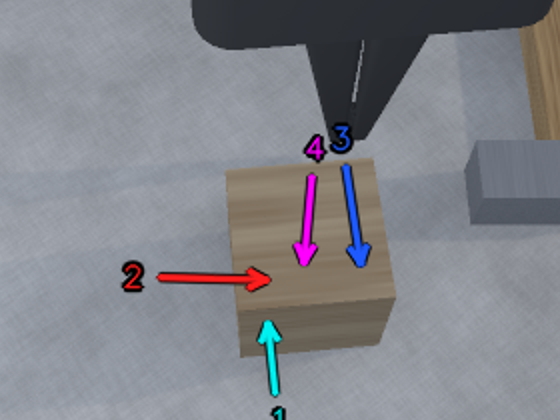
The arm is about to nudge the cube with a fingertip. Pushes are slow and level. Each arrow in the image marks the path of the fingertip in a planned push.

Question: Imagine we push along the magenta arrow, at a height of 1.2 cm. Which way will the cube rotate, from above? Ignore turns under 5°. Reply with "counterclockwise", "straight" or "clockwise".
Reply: straight
